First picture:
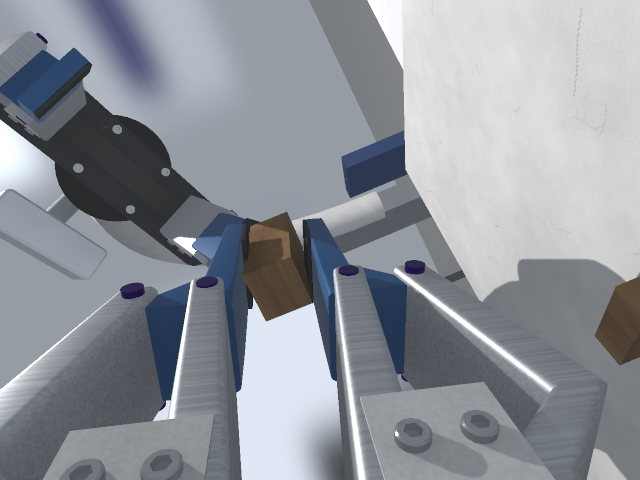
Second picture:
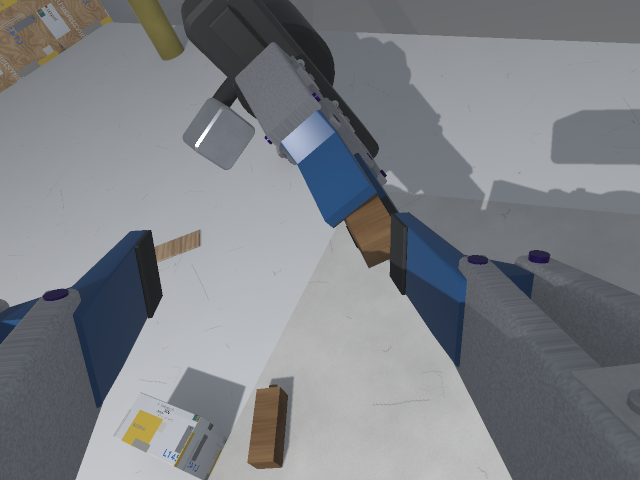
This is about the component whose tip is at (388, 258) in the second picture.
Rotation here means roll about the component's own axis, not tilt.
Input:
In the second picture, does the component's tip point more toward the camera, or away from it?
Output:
toward
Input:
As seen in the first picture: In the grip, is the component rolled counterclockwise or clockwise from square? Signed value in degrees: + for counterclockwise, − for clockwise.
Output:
19.5
